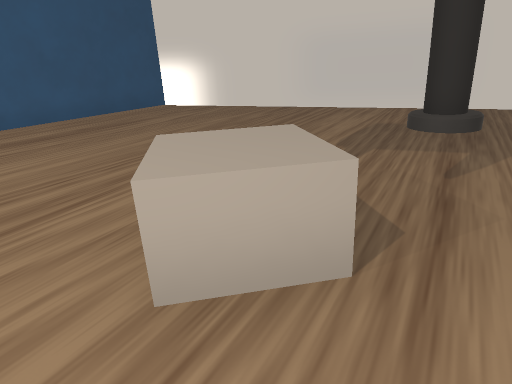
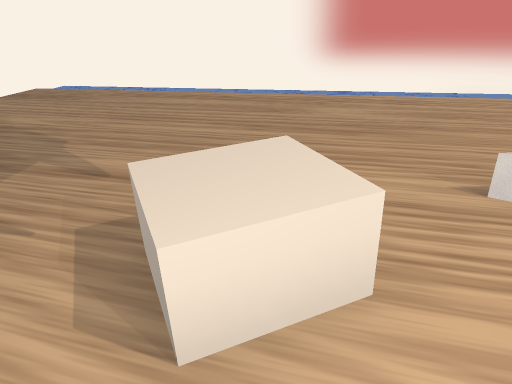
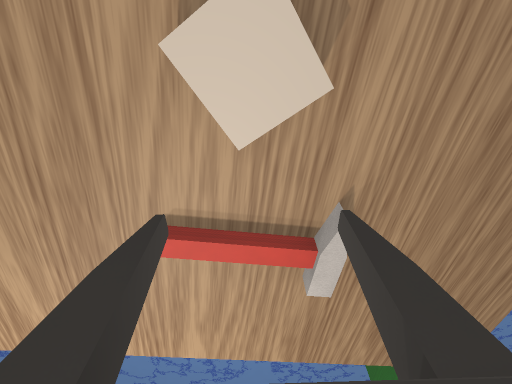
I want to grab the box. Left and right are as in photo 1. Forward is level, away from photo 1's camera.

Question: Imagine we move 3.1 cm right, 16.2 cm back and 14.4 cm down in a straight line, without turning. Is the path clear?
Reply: Yes.
